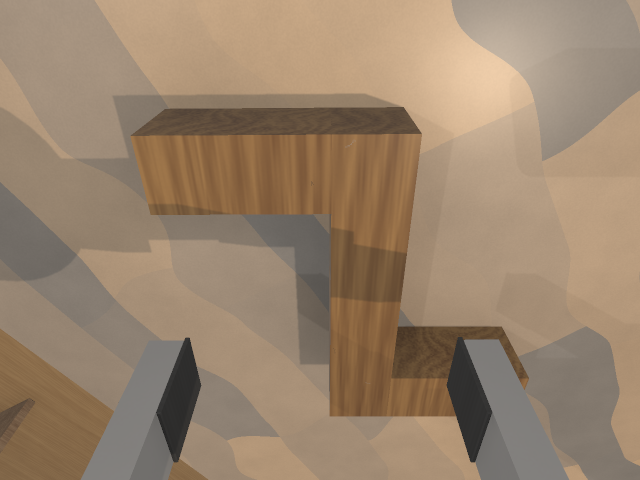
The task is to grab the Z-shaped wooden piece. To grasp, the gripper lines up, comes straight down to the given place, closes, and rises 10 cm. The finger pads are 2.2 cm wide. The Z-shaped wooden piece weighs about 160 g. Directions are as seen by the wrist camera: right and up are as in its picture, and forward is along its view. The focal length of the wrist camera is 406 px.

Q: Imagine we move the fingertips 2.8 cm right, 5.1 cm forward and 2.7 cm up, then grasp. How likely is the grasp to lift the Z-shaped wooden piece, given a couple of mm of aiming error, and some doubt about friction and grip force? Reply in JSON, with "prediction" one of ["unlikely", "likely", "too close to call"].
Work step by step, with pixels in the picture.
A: Open fingertips: (295, 266) and (478, 266)
Their height above the table: 1.5 cm
Way in: clear.
The fingers overlap it by 1.9 cm from their tips.
Width at the pads: 2.8 cm
Once gripped, the pads press on it head-on.
Weight: about 160 g
Center of mass: (361, 282), 0.7 cm horizontally from the middle of where it's gripped
The pads can hold that.
Answer: {"prediction": "likely"}

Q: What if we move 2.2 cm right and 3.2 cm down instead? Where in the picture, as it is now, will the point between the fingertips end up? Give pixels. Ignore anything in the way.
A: (391, 463)

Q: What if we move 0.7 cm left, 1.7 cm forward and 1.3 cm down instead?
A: (304, 384)
